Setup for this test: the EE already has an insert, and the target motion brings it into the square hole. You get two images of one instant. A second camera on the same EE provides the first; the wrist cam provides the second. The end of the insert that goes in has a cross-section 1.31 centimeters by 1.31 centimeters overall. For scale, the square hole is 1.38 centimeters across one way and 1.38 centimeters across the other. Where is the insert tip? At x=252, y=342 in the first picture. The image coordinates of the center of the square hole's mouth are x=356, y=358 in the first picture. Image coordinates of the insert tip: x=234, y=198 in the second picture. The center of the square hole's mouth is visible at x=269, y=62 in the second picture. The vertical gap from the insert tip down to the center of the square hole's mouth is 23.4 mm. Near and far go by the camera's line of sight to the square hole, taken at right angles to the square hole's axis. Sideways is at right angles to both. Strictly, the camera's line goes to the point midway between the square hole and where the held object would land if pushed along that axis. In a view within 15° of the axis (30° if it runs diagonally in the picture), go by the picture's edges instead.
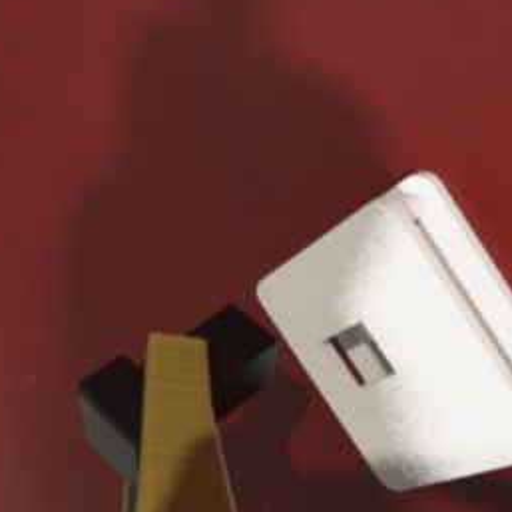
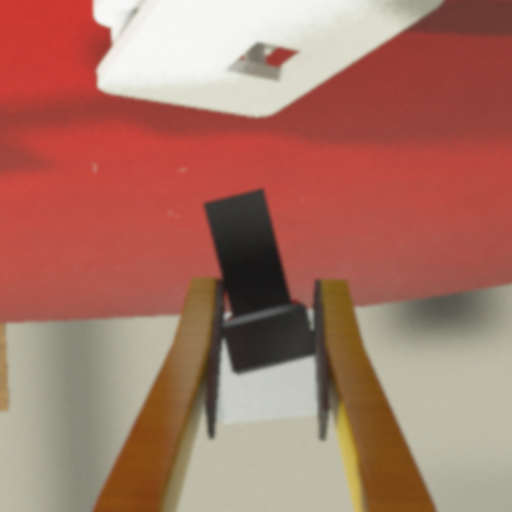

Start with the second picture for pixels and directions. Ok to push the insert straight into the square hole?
Not yet. Tilt the insert's tail end 10.6° to the left and 6.2° toward the viewer, pivoting on its leading end. Turn it 31.5° clockwise, as seen from its tail end. Shift the insert 9.0 mm to the right and 13.8 mm toward the viewer. Then guide it straight in.

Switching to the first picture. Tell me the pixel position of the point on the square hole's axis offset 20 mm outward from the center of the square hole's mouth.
x=305, y=402

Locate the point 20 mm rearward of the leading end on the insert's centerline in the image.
x=177, y=396

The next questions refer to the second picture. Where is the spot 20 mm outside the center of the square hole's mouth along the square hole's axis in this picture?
x=275, y=162

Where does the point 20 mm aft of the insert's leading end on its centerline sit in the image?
x=256, y=288

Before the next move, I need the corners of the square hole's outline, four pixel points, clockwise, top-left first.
x=222, y=70, x=257, y=40, x=318, y=54, x=279, y=82

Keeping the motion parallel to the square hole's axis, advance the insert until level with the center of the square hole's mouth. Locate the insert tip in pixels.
x=228, y=93

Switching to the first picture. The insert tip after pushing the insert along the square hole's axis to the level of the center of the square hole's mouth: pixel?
x=317, y=295

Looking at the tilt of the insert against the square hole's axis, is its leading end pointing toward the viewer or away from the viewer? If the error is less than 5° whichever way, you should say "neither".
toward
